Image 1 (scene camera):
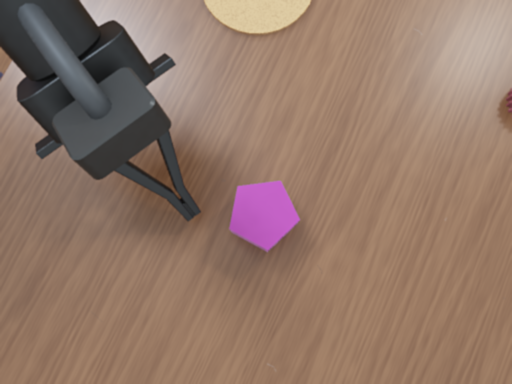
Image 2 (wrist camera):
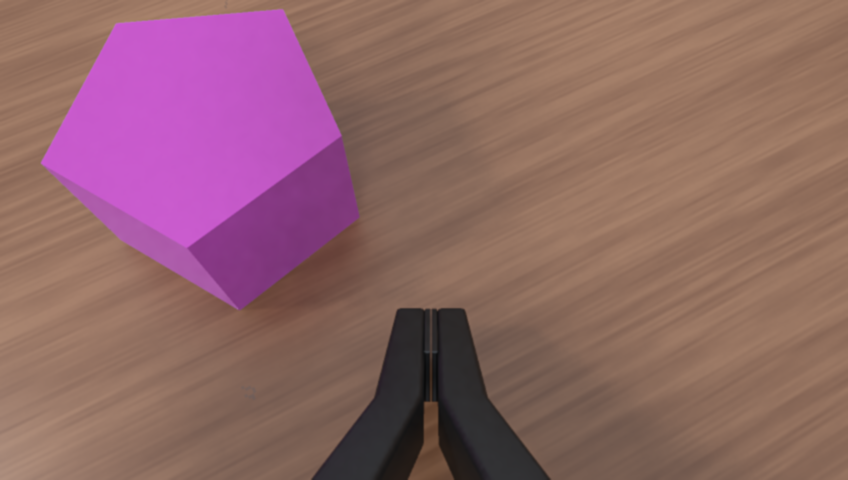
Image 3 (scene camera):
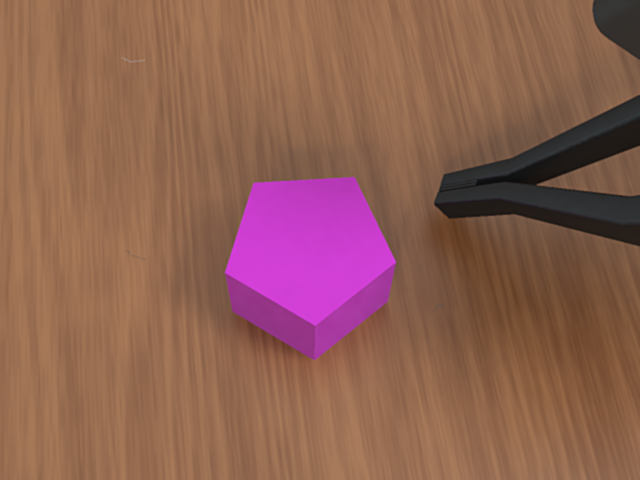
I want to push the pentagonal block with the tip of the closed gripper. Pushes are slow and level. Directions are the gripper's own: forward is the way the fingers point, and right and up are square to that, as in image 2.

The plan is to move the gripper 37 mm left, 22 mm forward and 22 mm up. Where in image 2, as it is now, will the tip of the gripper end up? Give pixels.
[259, 192]

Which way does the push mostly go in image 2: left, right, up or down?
left

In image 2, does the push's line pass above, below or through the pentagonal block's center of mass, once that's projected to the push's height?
Through it

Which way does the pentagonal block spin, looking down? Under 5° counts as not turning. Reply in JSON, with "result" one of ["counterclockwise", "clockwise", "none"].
{"result": "none"}

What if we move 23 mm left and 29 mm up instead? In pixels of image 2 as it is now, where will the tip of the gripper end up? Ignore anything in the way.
[301, 186]

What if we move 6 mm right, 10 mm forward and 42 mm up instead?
[465, 106]

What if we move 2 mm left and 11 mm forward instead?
[421, 305]
